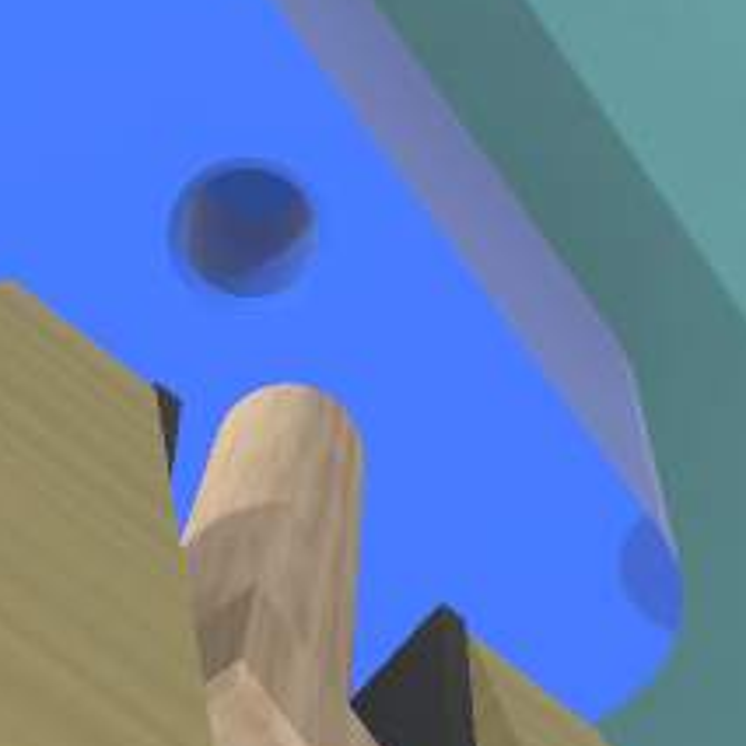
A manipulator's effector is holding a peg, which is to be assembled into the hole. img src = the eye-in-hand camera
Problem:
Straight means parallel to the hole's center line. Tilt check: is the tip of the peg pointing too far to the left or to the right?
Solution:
right
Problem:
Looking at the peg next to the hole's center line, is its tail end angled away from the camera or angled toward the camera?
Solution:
Toward
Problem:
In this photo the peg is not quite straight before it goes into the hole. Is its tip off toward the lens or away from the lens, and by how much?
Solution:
Away from the lens, 11°
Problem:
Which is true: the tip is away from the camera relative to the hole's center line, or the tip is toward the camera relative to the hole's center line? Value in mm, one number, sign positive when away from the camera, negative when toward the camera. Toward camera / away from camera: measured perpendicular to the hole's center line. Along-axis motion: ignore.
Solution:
1.4
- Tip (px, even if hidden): (289, 457)
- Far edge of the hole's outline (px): (244, 302)
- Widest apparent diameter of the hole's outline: 135 px
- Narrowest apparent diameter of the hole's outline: 130 px
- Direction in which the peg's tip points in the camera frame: [0.01, -0.30, 0.95]
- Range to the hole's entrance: 20.6 cm
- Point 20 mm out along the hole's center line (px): (239, 338)
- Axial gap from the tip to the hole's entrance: 35.4 mm
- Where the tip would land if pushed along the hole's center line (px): (298, 261)
